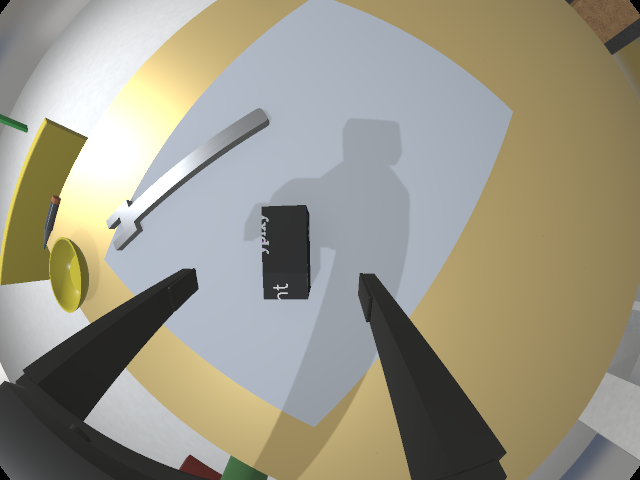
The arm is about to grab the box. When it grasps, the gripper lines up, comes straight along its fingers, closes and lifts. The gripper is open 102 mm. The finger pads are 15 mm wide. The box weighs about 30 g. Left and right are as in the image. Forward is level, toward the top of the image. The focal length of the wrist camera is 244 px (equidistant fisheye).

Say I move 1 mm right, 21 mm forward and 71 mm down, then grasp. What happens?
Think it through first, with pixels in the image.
Open fingertips: (235, 245) and (348, 247)
Their height above the table: 17 mm
Way in: clear.
The fingers overlap it by 37 mm from their tips.
Width at the pads: 34 mm
Once gripped, the pads press on it head-on.
Weight: about 30 g
Center of mass: (288, 251)
The pads can hold that.
Answer: It's held firmly, and lifts cleanly.

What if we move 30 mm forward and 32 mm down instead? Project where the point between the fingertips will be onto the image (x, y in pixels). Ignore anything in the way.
(281, 235)

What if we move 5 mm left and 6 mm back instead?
(264, 291)
